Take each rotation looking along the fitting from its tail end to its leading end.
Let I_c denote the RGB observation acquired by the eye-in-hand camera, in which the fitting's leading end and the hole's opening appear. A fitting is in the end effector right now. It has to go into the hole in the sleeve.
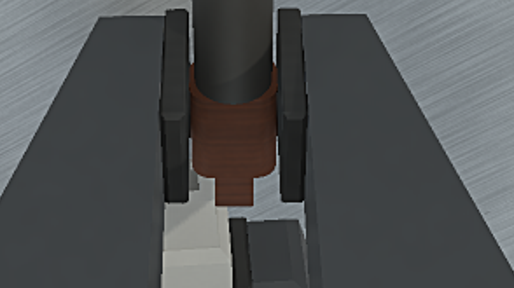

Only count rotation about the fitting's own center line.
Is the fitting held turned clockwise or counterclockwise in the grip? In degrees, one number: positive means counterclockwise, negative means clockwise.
0.0
